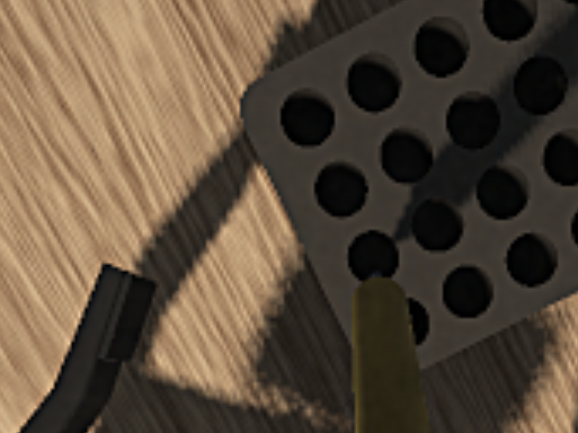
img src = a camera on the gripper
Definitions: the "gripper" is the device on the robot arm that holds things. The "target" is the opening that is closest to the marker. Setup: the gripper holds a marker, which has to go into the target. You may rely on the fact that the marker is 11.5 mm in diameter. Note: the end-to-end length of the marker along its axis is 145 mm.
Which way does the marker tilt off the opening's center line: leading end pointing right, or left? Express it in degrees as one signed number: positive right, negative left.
-1
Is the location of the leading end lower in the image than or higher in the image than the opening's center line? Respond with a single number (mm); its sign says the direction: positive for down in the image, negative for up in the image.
3.1
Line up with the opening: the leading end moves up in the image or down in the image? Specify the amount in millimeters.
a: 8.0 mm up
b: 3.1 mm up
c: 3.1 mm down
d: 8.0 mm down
b
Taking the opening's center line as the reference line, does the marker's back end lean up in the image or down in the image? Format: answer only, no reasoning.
Down
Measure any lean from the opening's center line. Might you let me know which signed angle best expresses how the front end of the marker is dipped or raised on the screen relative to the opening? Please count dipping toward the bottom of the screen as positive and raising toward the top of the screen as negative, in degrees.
-13°
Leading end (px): [375, 273]
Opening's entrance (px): [373, 258]
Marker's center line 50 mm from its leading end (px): [383, 348]
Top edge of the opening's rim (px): [373, 230]
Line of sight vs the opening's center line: 1°
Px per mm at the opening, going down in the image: 4.6
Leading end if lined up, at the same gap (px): [373, 259]
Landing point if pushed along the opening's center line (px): [375, 272]
